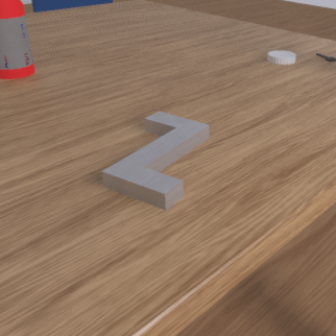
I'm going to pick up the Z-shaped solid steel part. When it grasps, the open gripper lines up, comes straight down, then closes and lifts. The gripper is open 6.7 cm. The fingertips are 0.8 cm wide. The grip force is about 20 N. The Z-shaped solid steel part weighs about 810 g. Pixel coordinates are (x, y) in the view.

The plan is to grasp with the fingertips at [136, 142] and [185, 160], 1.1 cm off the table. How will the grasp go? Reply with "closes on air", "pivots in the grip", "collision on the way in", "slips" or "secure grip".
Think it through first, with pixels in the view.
Way in: clear.
The fingers overlap it by 0.6 cm from their tips.
Width at the pads: 2.6 cm
Once gripped, the pads press on it head-on.
Weight: about 810 g
Center of mass: [161, 152], 0.2 cm horizontally from the middle of where it's gripped
The pads can hold that.
Answer: secure grip
